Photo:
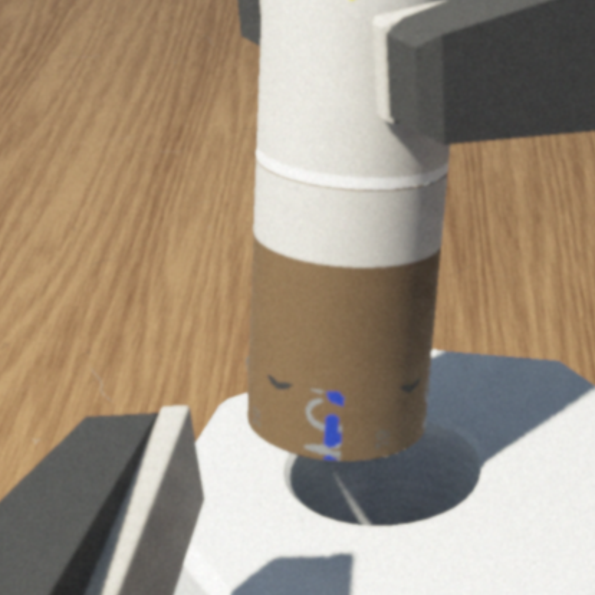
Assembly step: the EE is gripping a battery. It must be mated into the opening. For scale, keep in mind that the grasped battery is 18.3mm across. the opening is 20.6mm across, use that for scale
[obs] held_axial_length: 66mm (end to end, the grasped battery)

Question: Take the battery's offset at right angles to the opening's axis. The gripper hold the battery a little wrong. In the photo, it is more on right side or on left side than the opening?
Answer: Left side
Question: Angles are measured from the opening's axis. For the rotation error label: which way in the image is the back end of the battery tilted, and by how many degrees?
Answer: Right, 7°
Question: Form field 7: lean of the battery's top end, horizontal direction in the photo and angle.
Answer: Right, 7°
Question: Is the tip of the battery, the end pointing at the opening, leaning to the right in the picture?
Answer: No
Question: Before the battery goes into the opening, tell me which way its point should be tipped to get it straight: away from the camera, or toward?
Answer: Away
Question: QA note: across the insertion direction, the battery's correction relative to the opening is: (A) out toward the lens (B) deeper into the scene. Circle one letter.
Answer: B
